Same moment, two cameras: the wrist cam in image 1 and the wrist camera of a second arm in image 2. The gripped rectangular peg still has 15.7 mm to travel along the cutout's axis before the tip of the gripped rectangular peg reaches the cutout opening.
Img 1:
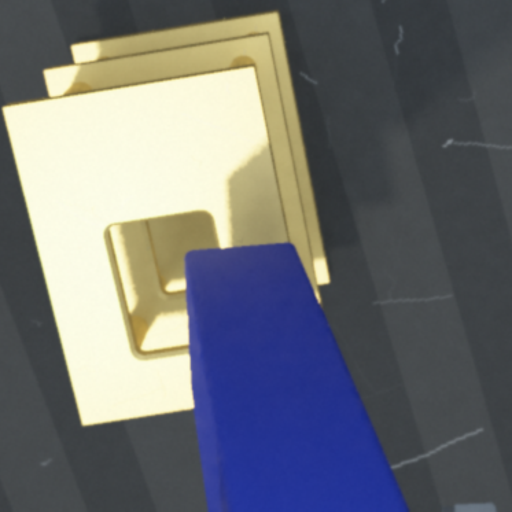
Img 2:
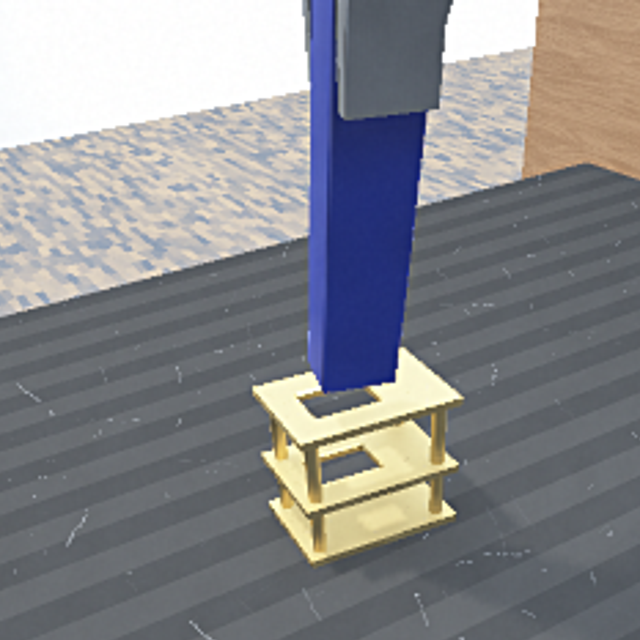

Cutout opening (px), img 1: [171, 286]
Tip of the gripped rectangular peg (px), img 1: [243, 318]
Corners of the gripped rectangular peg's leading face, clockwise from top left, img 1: [183, 250], [295, 241], [300, 383], [190, 394]
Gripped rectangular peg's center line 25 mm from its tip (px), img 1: [261, 386]
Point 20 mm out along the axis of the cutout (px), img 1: [150, 338]
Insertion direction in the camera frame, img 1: [-0.01, -0.26, 0.97]
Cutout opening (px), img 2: [338, 397]
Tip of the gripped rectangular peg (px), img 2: [351, 370]
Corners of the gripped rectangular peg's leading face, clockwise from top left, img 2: [307, 357], [380, 347], [397, 382], [322, 394]
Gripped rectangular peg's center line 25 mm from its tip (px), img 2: [356, 295]
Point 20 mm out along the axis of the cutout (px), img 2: [335, 338]
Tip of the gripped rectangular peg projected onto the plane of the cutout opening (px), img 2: [354, 416]
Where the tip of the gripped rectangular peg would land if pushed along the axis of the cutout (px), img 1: [253, 279]
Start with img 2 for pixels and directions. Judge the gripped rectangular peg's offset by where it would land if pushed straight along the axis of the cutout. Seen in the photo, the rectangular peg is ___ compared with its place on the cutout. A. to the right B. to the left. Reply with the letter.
A
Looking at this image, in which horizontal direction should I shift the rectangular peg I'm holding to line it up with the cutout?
To the left.
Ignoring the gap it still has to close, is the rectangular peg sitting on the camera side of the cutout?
Yes
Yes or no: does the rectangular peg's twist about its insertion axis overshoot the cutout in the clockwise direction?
Yes
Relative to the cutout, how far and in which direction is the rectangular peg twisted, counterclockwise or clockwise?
It's twisted 9° clockwise.
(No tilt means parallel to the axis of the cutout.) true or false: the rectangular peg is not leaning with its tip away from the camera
false
